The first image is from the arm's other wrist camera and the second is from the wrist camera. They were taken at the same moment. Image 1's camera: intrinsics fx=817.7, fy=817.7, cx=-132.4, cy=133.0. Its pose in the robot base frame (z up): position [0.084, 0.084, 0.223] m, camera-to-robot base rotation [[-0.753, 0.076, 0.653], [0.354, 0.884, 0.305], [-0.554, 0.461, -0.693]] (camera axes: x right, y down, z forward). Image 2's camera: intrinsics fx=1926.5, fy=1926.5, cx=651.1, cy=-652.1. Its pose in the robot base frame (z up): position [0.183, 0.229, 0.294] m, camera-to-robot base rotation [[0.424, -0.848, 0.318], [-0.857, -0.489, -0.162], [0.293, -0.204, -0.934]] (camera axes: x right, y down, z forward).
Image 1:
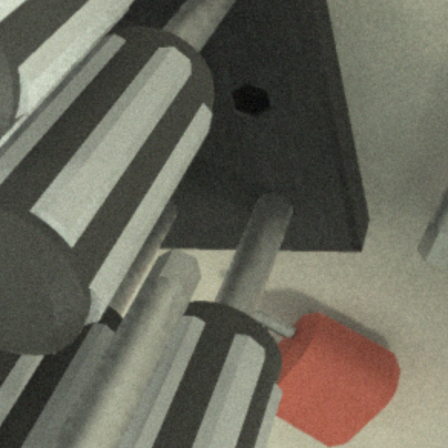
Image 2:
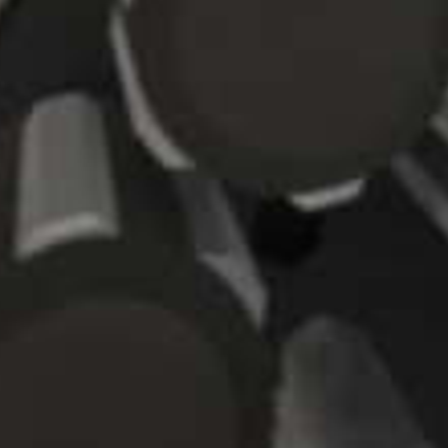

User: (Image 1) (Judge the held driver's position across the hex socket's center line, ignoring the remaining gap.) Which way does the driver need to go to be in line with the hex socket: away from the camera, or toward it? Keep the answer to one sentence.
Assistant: It needs to go toward the camera.
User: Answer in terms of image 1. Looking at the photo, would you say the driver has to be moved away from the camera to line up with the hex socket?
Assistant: No
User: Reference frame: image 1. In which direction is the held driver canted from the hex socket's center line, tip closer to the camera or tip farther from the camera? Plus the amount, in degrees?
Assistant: 0.0°
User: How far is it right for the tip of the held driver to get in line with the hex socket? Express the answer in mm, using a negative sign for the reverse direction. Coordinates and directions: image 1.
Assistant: -2.8
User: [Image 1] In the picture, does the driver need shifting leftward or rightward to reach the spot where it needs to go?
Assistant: It needs shifting leftward.
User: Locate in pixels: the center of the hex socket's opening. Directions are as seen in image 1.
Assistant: [249, 101]
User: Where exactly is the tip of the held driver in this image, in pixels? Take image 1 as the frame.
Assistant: [180, 265]
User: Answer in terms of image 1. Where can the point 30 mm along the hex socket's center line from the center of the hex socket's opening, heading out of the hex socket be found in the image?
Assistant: [219, 159]
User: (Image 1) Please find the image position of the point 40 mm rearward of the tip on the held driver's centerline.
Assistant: [108, 403]
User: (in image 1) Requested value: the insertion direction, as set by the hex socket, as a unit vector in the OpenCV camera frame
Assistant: [0.55, -0.46, 0.69]
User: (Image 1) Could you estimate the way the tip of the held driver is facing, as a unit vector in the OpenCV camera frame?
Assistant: [0.56, -0.46, 0.69]
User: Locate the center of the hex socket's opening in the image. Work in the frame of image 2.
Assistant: [288, 228]
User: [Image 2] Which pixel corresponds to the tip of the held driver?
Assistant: [321, 359]
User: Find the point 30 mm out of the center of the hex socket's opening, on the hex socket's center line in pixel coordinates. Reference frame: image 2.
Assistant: [318, 286]
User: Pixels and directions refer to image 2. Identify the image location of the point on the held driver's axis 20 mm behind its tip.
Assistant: [353, 422]
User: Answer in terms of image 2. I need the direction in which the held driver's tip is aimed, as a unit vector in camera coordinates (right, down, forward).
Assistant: [-0.30, 0.21, 0.93]
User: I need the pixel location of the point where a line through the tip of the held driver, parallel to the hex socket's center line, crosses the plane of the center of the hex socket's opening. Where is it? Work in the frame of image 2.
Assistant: [255, 215]
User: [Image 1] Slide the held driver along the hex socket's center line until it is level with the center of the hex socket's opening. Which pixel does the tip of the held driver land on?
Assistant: [254, 118]
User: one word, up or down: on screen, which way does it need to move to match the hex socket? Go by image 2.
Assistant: down
